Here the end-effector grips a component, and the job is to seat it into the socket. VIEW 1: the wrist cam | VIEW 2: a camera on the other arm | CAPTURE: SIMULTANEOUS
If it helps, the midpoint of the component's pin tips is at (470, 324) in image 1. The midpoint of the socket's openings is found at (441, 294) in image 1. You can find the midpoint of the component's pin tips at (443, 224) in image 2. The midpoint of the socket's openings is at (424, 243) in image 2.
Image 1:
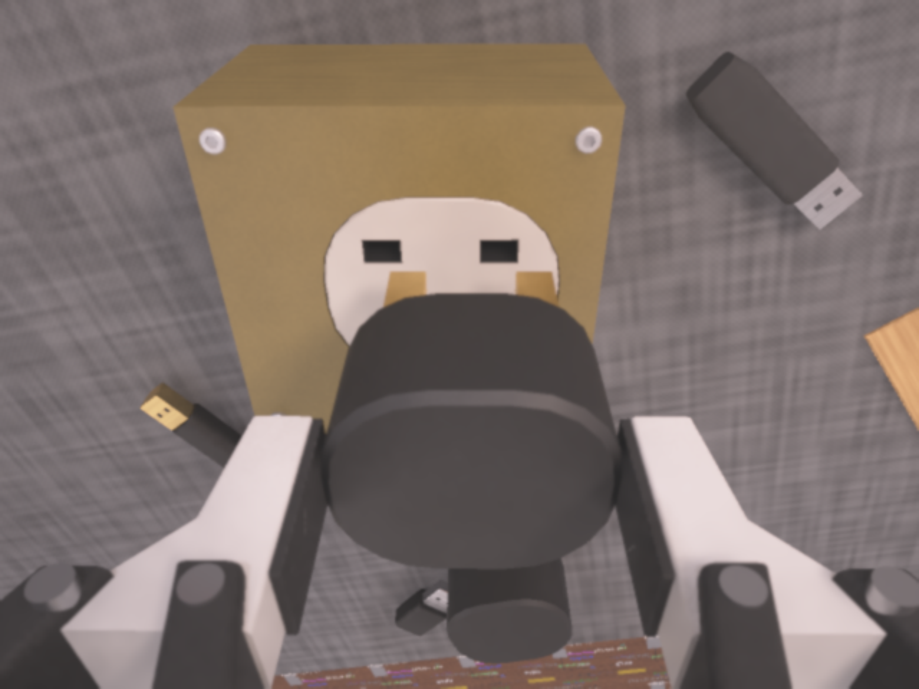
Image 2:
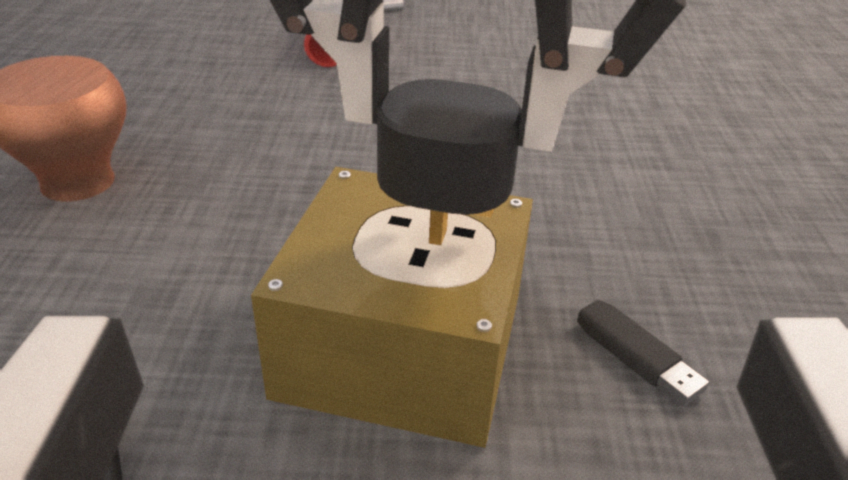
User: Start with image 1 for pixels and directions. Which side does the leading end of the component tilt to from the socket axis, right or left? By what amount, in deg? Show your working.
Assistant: Leading end at (470, 324)
30 mm back along its center line: (471, 438)
If it were straight, that would be at (470, 438)
The difference has a component of 0.3 px right
At about 6.73 px/mm, that's 0.3 / 6.73 = 0.0 mm
Its tail end leans asin(0.0 / 30) = 0° that way
=> 0°
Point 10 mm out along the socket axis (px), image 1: (439, 323)
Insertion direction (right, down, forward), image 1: [0.01, -0.60, 0.80]
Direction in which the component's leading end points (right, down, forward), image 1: [0.01, -0.59, 0.80]
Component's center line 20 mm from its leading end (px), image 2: (446, 170)
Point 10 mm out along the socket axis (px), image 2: (426, 218)
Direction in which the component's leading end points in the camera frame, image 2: [-0.04, 0.79, 0.61]
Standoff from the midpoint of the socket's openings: 9.4 mm
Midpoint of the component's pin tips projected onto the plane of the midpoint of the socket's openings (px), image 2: (441, 247)
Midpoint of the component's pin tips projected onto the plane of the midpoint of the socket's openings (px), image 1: (470, 297)
